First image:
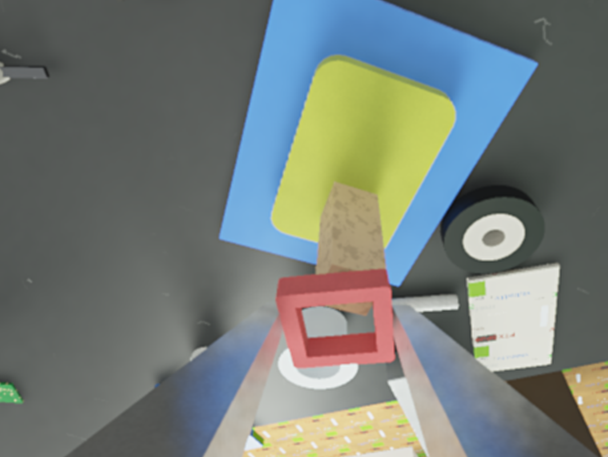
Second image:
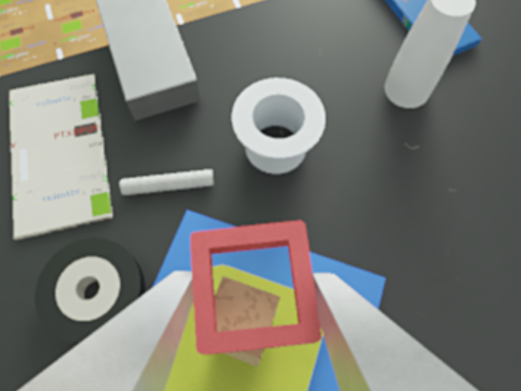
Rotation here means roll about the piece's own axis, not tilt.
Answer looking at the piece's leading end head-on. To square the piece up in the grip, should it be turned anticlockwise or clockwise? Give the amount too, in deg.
anticlockwise, 7°
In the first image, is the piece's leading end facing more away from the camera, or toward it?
away
